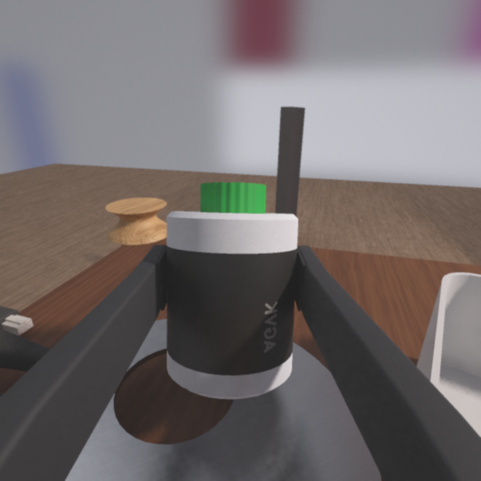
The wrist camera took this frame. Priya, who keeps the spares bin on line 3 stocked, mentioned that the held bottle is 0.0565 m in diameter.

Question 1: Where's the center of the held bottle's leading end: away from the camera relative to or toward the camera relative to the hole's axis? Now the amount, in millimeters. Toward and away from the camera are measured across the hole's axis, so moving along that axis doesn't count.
5.7 mm toward

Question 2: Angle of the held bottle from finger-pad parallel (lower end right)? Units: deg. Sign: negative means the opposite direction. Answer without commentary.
-1

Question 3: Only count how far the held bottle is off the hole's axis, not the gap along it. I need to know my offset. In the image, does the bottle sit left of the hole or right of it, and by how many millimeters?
Right of it, 25.4 mm

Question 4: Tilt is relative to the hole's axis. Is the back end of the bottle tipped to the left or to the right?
right

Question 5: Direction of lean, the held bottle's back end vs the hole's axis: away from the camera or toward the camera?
Away

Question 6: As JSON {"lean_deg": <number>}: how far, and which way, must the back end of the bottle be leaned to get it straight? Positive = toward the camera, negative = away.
{"lean_deg": 17}
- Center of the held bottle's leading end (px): (229, 365)
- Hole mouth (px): (176, 386)
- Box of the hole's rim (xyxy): [113, 345, 235, 444]
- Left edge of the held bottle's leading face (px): (171, 368)
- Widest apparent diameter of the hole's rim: 125 px
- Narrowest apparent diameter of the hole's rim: 94 px
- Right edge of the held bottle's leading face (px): (284, 362)
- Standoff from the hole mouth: 15.5 mm
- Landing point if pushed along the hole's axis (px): (229, 390)
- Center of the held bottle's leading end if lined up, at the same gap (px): (174, 362)
